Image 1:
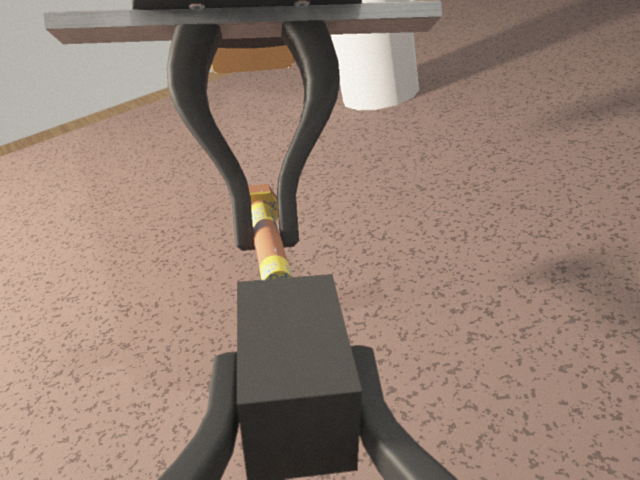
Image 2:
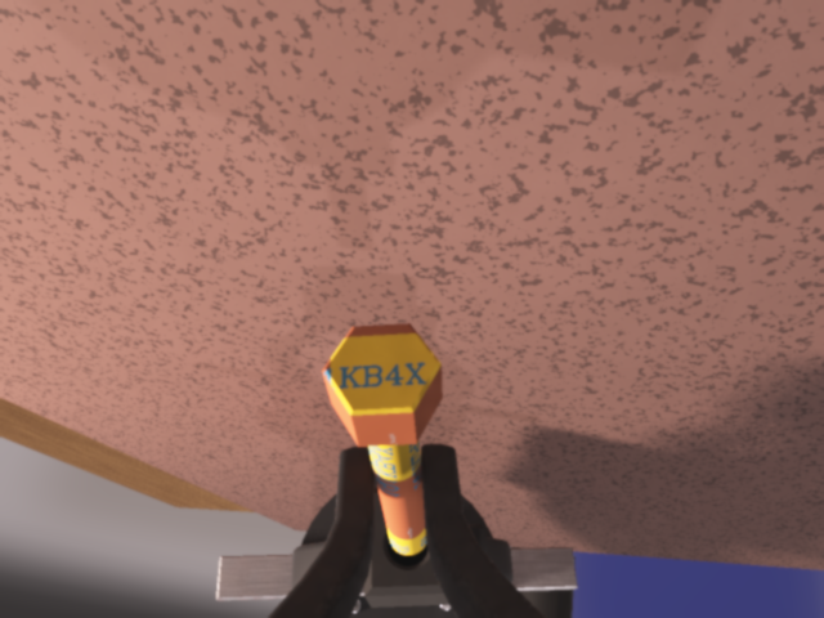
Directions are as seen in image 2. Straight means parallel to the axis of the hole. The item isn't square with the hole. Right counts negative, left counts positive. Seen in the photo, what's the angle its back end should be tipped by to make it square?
-3°
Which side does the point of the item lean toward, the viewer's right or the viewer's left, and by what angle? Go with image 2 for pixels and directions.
The viewer's right, 3°
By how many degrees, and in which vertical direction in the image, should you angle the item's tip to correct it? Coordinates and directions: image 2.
10° up
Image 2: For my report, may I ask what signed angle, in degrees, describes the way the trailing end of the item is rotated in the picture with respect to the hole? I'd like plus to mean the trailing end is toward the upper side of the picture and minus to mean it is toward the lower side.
+10°
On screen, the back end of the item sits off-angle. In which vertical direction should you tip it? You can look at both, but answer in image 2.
Down
